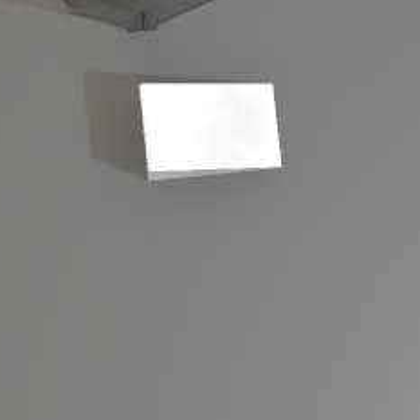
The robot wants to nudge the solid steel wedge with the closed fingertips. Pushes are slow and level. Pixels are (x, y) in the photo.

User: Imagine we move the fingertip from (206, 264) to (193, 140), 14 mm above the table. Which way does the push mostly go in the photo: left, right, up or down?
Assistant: up

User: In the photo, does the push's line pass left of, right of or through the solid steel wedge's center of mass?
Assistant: Through it

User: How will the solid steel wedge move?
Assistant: It slides along with almost no turn.
